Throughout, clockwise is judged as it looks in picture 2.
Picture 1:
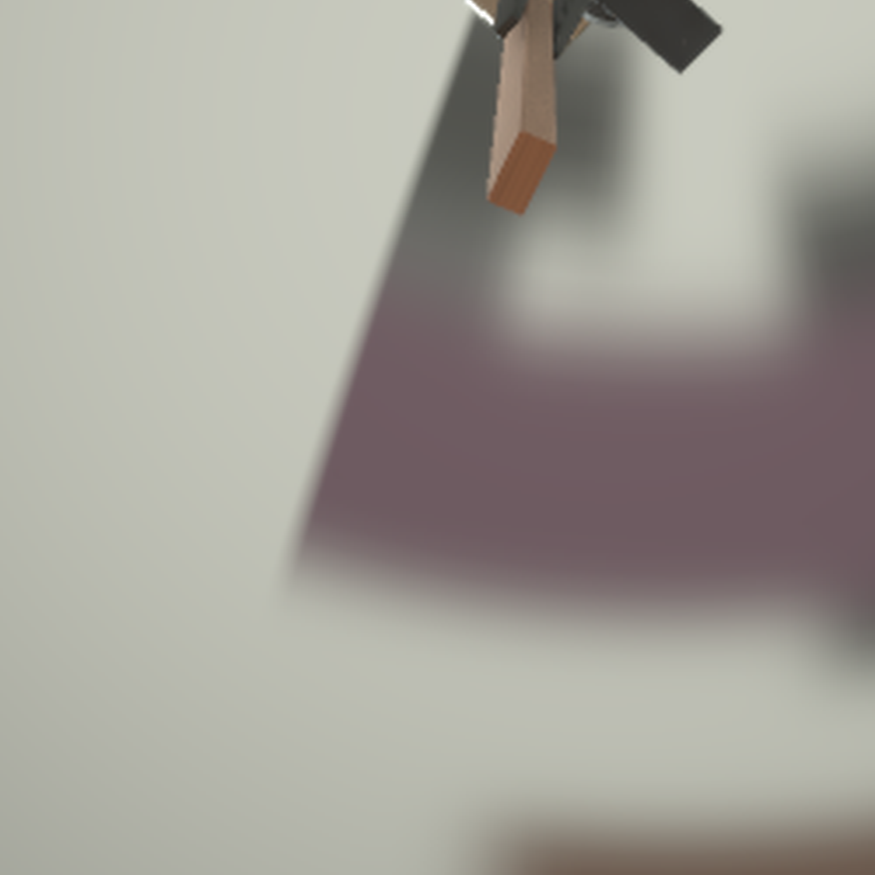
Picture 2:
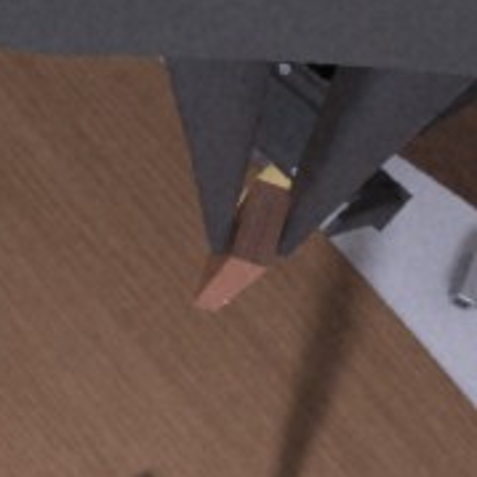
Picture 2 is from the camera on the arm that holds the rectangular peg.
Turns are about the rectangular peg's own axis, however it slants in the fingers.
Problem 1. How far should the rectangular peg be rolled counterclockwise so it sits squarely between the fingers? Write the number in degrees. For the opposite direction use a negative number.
16
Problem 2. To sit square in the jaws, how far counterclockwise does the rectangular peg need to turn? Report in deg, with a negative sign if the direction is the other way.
16
